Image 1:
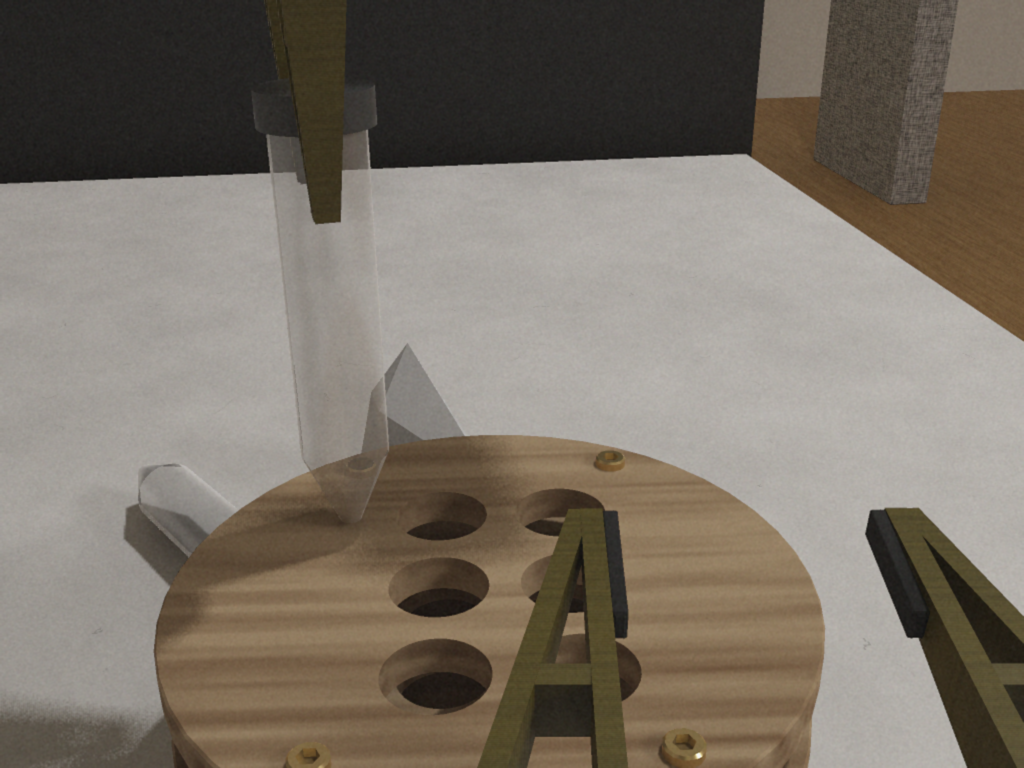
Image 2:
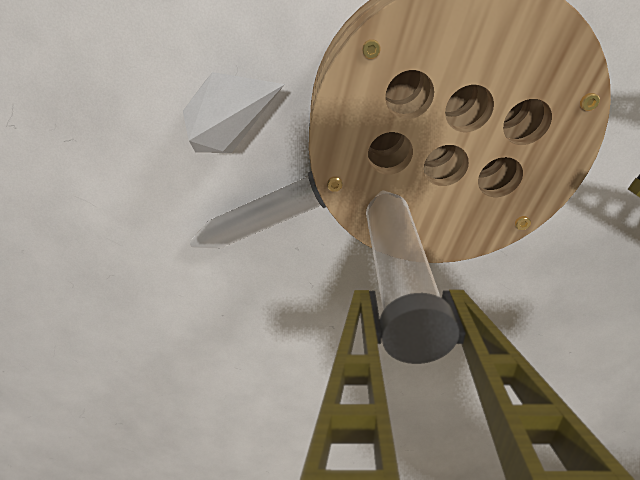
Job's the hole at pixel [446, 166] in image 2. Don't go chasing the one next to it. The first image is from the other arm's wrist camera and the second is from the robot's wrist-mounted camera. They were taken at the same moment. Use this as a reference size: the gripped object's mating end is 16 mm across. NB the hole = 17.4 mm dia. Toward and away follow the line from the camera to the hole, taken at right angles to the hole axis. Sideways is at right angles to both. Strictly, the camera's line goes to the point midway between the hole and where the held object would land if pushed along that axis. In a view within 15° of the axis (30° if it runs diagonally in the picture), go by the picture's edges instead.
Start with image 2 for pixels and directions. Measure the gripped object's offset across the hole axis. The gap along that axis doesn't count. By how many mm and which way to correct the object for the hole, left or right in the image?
26.8 mm right

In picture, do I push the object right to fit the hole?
Yes

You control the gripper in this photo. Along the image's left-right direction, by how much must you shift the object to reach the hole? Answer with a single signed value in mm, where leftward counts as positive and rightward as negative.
-26.8 mm
